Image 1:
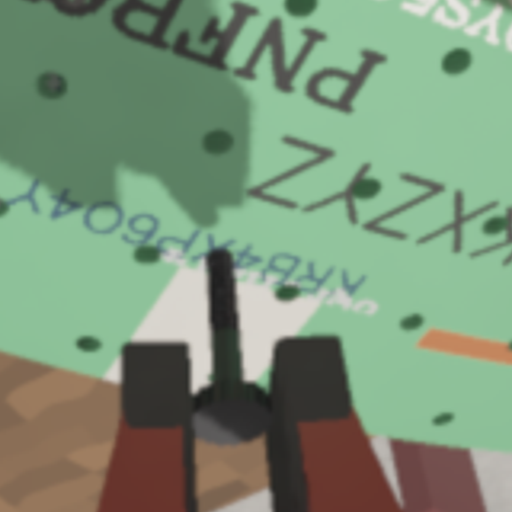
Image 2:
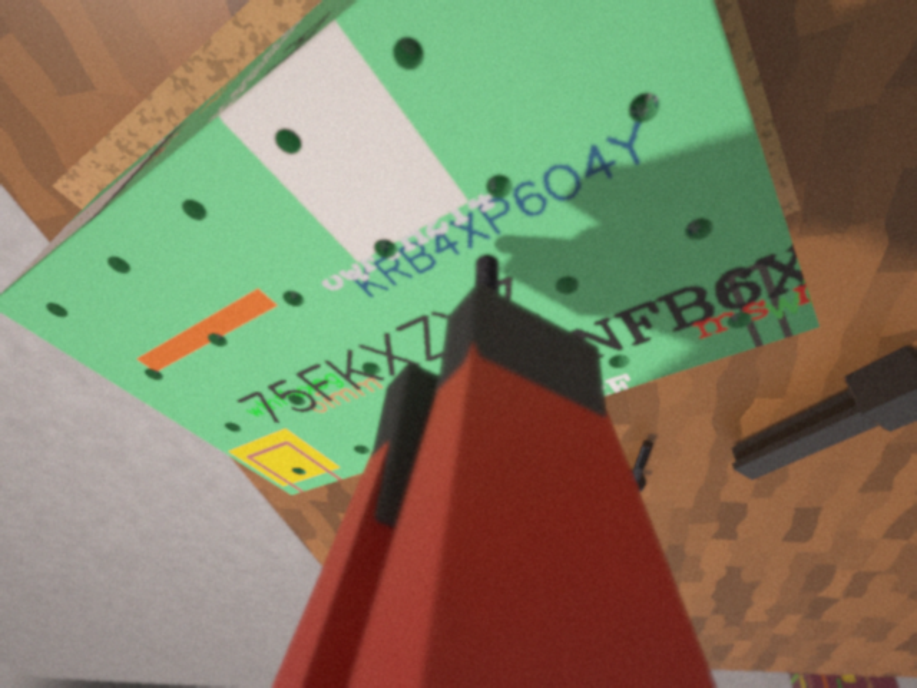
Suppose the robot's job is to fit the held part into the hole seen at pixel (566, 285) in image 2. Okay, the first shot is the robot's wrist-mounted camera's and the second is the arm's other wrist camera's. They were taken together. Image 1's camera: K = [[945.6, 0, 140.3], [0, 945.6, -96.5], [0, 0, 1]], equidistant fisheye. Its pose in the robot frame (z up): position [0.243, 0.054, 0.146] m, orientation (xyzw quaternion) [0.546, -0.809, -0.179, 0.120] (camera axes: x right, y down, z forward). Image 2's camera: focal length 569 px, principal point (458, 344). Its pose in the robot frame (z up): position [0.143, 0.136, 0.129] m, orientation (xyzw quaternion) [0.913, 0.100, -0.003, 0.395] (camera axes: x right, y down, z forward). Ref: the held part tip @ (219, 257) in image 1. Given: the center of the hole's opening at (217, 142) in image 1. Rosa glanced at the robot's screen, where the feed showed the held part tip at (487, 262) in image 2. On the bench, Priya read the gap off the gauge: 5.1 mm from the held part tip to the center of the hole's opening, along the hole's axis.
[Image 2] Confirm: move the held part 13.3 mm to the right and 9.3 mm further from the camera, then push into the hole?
No. Tilt the held part's rear end 2° to the left, pivoting on its tip. Then make that move, and push it straight in.
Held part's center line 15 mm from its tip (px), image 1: (225, 338)
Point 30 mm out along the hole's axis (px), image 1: (235, 319)
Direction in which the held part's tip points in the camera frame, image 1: [0.01, -0.38, 0.92]
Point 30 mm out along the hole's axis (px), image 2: (577, 424)
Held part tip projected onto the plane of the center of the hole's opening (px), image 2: (488, 243)
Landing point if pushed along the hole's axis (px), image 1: (217, 230)
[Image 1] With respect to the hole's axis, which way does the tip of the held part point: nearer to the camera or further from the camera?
Further
